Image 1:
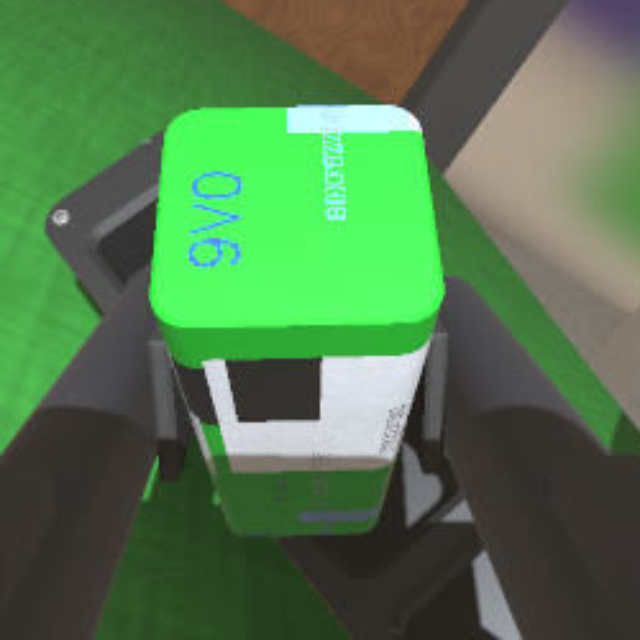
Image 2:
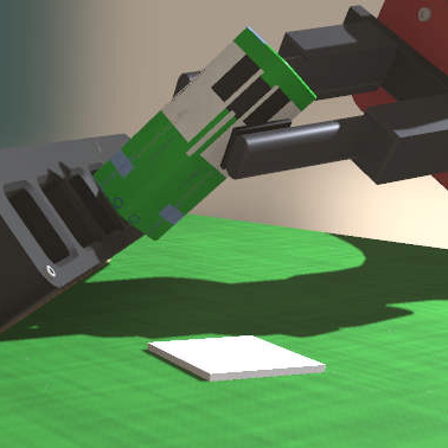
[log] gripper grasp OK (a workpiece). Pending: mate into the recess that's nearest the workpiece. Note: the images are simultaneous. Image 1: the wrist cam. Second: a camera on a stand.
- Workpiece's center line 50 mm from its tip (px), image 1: (297, 323)
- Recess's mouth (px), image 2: (95, 201)
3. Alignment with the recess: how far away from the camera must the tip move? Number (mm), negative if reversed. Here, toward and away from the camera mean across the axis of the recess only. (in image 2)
+7.2
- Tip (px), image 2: (124, 208)
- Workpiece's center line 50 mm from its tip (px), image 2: (229, 111)
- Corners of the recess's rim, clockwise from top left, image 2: (65, 175), (83, 170), (122, 226), (107, 234)
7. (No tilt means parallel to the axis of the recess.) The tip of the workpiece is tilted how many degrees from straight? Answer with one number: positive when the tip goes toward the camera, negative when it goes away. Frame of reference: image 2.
+3°
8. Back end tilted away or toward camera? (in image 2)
away
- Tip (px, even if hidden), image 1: (301, 461)
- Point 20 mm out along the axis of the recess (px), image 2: (138, 170)
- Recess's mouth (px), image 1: (366, 471)
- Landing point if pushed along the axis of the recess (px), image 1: (308, 475)
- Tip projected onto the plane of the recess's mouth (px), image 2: (104, 222)
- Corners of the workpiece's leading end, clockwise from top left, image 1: (231, 398), (367, 395), (377, 531), (228, 535)
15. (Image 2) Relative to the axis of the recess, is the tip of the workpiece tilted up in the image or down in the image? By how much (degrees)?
Down, 8°
